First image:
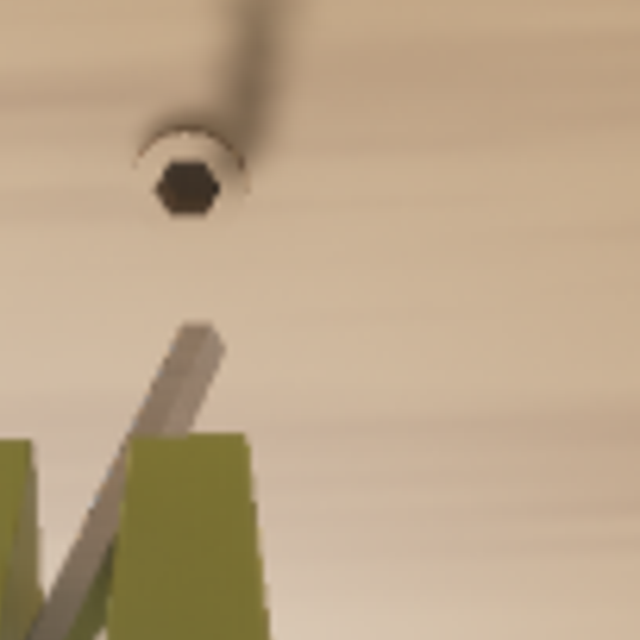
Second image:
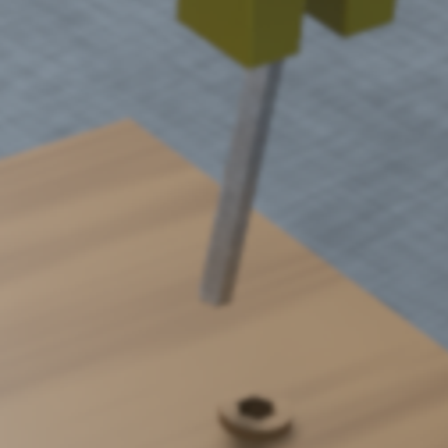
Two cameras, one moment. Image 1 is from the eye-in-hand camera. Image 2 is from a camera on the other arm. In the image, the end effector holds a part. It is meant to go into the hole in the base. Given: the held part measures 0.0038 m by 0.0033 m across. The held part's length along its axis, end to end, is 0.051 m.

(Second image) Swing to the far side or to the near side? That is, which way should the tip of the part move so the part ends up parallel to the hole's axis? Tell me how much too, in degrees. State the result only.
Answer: 3° to the far side
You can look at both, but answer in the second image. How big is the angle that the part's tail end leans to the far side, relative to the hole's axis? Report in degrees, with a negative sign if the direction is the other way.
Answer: 3
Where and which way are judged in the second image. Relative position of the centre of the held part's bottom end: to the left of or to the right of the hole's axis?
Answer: left
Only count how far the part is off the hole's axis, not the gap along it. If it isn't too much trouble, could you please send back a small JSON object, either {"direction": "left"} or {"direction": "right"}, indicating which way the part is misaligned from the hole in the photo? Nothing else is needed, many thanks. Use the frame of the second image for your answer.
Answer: {"direction": "left"}
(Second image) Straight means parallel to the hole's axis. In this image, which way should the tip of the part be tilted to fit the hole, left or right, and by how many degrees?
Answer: Right, 5 degrees
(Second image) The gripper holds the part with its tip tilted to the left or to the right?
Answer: The tip is tilted to the left.
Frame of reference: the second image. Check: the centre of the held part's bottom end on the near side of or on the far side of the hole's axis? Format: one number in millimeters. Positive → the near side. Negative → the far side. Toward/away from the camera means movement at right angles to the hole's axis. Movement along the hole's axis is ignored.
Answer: -5.0
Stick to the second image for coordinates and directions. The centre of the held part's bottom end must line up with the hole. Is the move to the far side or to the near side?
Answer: near side
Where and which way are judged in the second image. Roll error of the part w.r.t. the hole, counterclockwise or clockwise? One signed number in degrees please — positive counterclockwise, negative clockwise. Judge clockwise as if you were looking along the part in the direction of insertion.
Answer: -1
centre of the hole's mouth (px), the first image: [187, 189]
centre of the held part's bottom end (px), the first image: [198, 346]
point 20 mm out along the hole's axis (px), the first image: [167, 287]
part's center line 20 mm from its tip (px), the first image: [145, 460]
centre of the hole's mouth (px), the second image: [256, 408]
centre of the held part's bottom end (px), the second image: [214, 299]
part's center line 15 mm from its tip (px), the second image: [241, 175]
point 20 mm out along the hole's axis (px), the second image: [277, 249]
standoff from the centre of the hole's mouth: 9.9 mm
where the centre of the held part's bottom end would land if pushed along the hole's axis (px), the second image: [205, 375]
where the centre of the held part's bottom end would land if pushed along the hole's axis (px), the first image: [207, 295]
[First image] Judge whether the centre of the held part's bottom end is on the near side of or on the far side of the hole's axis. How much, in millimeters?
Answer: 7.2 mm to the far side
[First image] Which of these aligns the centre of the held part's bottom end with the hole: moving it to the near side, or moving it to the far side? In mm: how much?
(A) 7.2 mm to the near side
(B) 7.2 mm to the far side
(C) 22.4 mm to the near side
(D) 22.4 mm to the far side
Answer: A
